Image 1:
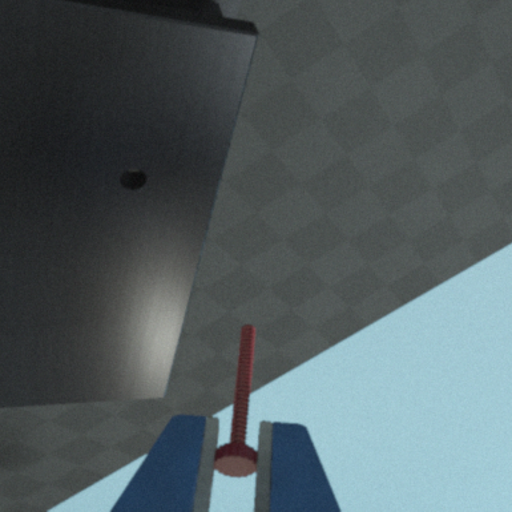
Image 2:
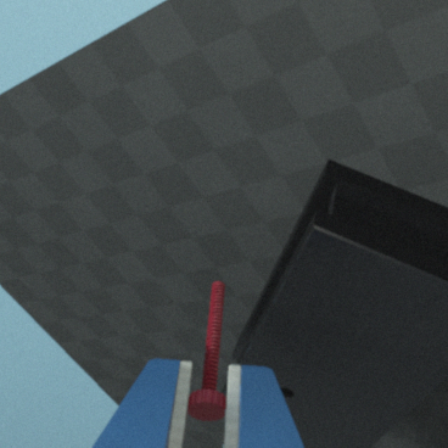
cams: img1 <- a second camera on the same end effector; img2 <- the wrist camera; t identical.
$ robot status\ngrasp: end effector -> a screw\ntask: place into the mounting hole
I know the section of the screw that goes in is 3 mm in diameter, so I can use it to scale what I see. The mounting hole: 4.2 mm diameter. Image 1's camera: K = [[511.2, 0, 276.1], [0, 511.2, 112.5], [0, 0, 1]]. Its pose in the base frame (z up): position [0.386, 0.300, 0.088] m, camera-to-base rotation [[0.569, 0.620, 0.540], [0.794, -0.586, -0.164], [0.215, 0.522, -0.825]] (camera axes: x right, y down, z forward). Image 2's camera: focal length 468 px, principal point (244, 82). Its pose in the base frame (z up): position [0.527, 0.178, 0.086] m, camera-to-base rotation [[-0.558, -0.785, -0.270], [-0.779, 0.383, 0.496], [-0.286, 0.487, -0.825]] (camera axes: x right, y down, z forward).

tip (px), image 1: (248, 328)
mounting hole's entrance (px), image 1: (133, 179)
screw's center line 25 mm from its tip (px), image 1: (235, 464)
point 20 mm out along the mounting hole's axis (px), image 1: (130, 278)
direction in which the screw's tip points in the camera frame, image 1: [0.04, -0.52, 0.85]
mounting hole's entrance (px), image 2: (286, 392)
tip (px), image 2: (218, 284)
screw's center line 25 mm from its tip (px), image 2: (206, 409)
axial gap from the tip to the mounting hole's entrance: 2.2 mm
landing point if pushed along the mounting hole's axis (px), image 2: (221, 276)
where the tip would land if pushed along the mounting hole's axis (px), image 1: (246, 319)
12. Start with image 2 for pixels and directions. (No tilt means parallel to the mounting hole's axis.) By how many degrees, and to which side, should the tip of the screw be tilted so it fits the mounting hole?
14° to the right
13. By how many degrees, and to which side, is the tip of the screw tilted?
14° to the left
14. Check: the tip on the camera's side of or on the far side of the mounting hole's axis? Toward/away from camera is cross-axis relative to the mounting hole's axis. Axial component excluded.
camera's side
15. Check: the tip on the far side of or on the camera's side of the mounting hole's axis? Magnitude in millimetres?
camera's side, 37.5 mm
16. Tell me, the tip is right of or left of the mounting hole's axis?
left
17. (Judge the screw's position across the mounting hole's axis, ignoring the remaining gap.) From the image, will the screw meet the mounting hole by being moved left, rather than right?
No
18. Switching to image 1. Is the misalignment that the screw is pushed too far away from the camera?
Yes
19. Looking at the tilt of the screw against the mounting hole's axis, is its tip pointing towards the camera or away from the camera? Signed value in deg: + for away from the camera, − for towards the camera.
1
